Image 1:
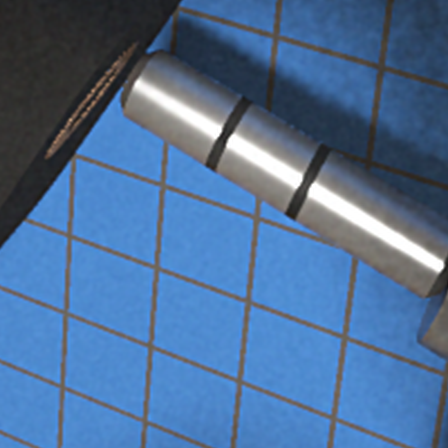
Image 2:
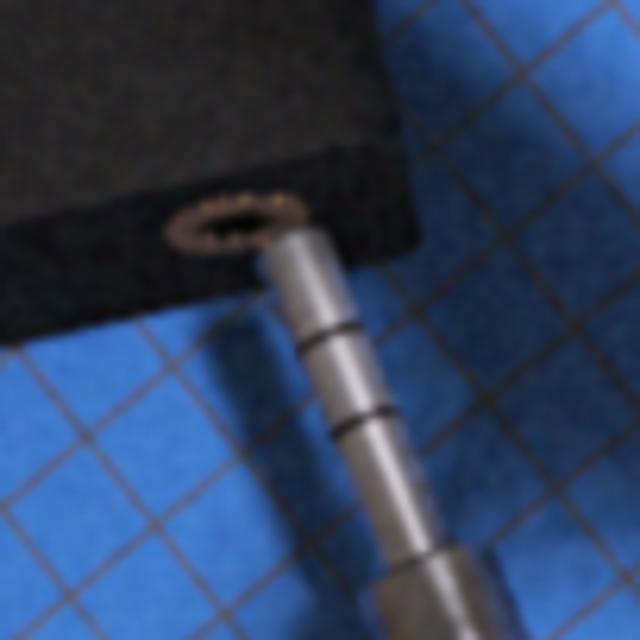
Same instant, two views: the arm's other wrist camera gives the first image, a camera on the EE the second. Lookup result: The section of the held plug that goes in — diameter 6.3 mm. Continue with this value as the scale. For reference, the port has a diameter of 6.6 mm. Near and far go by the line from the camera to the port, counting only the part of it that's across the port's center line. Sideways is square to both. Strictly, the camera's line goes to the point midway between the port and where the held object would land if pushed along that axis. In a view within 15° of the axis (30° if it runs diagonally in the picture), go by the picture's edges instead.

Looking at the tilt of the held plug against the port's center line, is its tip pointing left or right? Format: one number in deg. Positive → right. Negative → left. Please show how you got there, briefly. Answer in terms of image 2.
Tip at (287, 239)
30 mm back along its center line: (424, 570)
If it were straight, that would be at (360, 590)
The difference has a component of 66.0 px right
At about 11.79 px/mm, that's 66.0 / 11.79 = 5.6 mm
Its rear end leans asin(5.6 / 30) = 11° that way, so its tip points left
Final answer: -11
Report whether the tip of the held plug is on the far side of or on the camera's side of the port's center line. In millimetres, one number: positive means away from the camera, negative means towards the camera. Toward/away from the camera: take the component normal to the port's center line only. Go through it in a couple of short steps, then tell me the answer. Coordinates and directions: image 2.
Image 2: tip at (287, 239), port at (237, 225)
Image 1: tip at (134, 76), port at (92, 98)
Let g be the gap along the axis, d the offset away from image 2's camera, and s the offset to the right in image 2
s ≈ 3.9 mm
In image 2 it looks 1.8 mm out along the axis: 0.95 g + 0.33 d = 1.8
In image 1 it looks -3.5 mm across the axis (down is positive): -0.57 d - 0.82 s = -3.5
Solving: g = 1.7 mm, d = 0.5 mm
Final answer: 0.5
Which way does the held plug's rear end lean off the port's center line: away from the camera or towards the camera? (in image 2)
towards
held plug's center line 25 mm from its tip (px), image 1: (395, 233)
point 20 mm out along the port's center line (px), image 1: (276, 251)
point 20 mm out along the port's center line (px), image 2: (286, 461)
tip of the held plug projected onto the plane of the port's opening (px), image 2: (283, 219)
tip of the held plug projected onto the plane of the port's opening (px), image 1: (118, 63)
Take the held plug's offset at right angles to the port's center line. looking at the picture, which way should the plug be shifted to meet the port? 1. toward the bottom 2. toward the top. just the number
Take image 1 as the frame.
1
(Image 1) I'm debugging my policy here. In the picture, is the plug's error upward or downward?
Upward
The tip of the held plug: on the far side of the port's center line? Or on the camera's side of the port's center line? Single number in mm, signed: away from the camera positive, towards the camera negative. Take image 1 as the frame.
-1.8
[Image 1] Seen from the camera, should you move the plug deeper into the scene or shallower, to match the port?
Deeper
